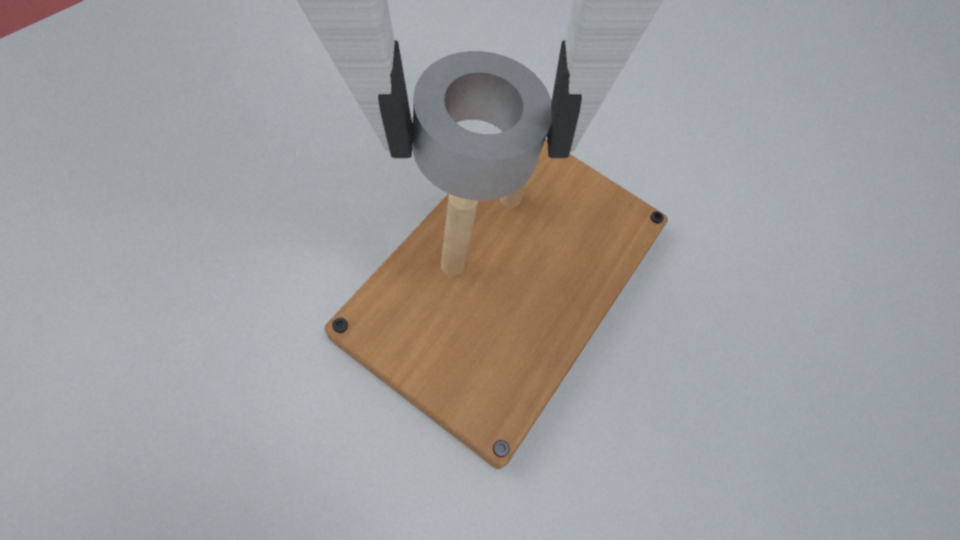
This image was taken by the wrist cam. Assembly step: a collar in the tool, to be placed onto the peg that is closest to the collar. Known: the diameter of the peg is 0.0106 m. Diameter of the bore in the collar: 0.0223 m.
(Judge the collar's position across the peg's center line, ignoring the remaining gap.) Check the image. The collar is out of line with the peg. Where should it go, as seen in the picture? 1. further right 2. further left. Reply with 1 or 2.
2
